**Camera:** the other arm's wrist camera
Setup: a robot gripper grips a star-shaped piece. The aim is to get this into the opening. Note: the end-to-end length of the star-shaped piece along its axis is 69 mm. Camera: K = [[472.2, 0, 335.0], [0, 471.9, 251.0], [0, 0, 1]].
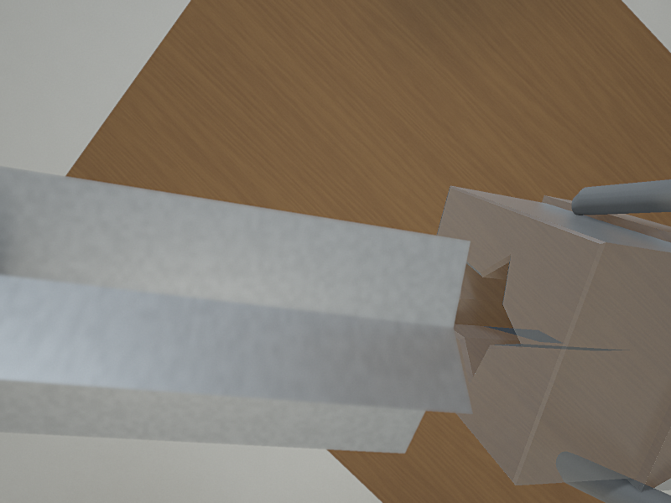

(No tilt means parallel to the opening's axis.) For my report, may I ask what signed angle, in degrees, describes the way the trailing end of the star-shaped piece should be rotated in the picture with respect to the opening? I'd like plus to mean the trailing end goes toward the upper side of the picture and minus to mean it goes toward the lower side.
-2.3°

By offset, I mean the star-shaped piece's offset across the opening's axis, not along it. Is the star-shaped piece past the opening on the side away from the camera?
No

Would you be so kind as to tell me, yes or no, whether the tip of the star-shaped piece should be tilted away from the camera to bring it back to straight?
Yes

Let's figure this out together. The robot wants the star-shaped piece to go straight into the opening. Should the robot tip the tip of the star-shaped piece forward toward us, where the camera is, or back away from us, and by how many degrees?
Back away from us, 6.7 degrees.

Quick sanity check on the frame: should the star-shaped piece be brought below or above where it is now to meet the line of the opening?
Above

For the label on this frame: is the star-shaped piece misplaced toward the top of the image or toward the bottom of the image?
Bottom

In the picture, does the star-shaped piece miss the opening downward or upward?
It misses downward in the picture.

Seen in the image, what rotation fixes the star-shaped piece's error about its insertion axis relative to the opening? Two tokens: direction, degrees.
anticlockwise 2.7
